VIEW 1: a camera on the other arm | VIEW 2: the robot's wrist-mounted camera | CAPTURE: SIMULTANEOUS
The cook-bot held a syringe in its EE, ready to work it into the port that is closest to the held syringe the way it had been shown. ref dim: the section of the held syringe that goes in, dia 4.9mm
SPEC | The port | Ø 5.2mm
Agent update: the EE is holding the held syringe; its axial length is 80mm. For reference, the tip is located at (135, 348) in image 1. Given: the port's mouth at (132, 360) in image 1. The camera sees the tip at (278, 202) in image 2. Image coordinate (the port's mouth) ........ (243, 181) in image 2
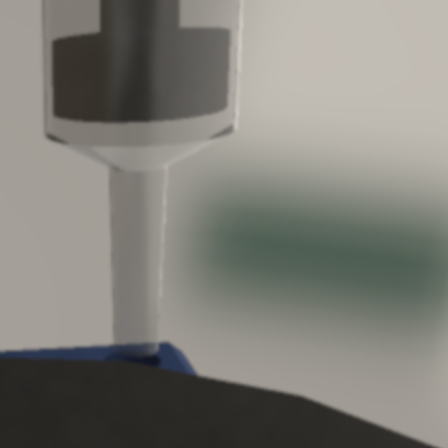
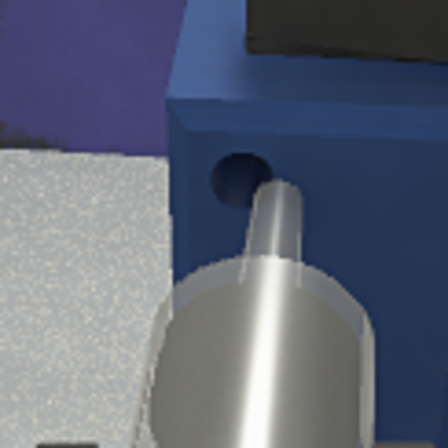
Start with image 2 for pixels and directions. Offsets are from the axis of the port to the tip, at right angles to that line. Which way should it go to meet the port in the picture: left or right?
Left
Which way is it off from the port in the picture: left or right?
Right
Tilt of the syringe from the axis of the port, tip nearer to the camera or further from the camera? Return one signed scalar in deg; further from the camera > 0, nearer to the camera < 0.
0
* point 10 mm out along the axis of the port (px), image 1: (133, 258)
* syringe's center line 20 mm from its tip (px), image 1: (138, 127)
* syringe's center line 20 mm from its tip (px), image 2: (261, 353)
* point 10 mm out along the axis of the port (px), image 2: (233, 250)
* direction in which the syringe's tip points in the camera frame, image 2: [0.08, -0.71, 0.70]
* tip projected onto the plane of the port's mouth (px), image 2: (280, 186)
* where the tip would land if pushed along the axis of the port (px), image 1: (135, 372)
